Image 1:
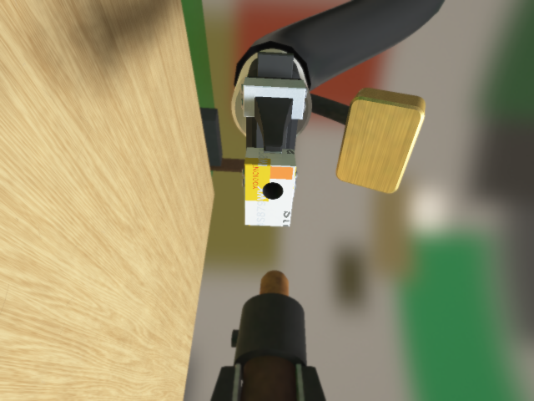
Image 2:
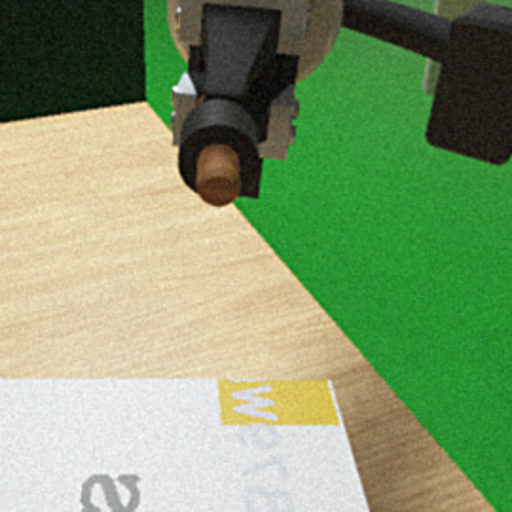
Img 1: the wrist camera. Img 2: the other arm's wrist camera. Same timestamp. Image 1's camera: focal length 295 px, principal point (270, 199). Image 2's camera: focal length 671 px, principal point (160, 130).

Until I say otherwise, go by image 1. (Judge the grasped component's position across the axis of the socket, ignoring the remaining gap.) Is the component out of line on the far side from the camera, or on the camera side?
On the camera side, 6.1 mm.

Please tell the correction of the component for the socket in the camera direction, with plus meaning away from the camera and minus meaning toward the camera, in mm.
+6.1 mm

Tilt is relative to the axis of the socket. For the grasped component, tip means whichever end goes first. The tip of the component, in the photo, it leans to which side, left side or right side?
right

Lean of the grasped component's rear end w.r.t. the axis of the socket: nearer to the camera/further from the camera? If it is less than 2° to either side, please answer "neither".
nearer

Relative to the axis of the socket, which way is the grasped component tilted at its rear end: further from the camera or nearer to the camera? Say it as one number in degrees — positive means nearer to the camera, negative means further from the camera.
4.3
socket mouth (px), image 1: (272, 191)
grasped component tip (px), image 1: (274, 277)
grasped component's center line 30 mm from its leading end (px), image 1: (269, 385)
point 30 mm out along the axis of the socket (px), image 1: (272, 237)
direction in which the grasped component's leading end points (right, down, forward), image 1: [0.05, -0.54, 0.84]
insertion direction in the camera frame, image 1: [0.01, -0.60, 0.80]
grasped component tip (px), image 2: (218, 191)
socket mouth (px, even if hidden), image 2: (198, 441)
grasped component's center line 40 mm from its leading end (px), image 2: (218, 114)
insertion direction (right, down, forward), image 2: [0.00, 0.42, -0.91]
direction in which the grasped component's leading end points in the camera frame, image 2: [-0.08, 0.37, -0.92]
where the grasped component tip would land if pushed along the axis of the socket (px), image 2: (254, 439)
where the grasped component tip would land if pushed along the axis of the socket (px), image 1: (274, 179)

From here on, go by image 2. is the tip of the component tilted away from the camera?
no
